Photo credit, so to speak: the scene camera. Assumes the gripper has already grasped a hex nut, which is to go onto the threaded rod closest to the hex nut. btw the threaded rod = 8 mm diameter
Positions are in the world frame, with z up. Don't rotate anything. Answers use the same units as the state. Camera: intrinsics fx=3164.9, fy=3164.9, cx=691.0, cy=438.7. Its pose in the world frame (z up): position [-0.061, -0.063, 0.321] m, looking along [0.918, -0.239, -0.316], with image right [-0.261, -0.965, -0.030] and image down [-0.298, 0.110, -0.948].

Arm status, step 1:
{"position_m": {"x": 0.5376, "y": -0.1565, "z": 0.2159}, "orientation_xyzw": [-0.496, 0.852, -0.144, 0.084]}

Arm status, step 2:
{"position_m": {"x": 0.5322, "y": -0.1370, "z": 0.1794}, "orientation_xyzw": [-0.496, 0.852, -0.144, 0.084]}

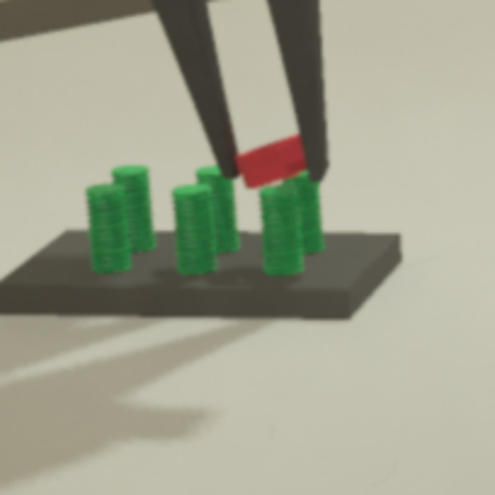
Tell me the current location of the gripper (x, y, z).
{"x": 0.5322, "y": -0.1370, "z": 0.1794}
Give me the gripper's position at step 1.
{"x": 0.5376, "y": -0.1565, "z": 0.2159}
